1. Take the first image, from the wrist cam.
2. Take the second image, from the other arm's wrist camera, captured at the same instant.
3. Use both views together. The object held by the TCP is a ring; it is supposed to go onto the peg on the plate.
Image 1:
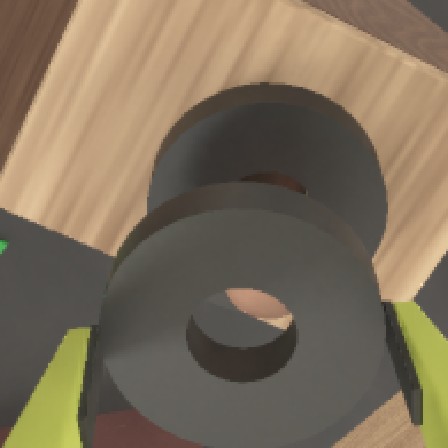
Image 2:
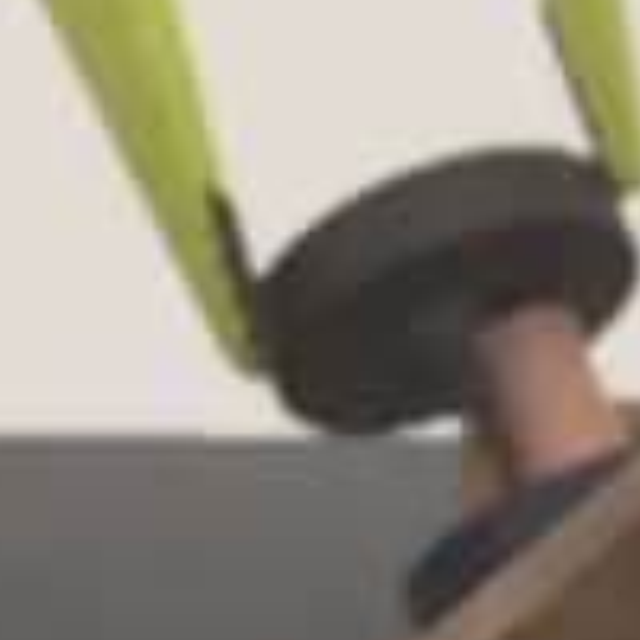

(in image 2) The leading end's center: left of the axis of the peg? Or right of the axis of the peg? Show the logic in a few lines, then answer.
Leading end at (460, 334), peg at (512, 342)
Gap along the axis ≈ 3.1 mm
Pushed straight on, it lands at (470, 357)
Its miss has a component of 44.6 px left
Scale that way ≈ 8.75 px/mm
Offset = 44.6 / 8.75 = 5.1 mm
Final answer: left
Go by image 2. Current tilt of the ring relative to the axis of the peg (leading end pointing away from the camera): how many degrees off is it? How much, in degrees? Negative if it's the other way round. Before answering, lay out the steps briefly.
Leading end at (460, 334)
10 mm back along its center line: (431, 263)
If it were straight, that would be at (430, 262)
The difference has a component of 1.5 px away from the camera
At about 3.63 px/mm, that's 1.5 / 3.63 = 0.4 mm
Its rear end leans asin(0.4 / 10) = 2° that way, so its leading end points towards the camera
Final answer: -2
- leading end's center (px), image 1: (242, 303)
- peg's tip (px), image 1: (269, 281)
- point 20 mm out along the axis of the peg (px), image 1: (272, 351)
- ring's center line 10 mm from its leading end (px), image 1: (241, 336)
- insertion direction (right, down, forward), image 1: [0.02, -0.47, 0.88]
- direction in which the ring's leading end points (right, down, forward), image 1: [0.04, -0.44, 0.90]
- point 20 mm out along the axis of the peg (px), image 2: (451, 199)
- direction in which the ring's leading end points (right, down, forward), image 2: [0.31, 0.86, -0.39]
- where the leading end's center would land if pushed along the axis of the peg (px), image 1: (242, 294)
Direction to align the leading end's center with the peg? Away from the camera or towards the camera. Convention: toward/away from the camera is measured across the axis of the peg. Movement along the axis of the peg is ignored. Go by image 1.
towards
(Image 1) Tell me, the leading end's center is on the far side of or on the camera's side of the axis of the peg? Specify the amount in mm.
far side, 2.4 mm
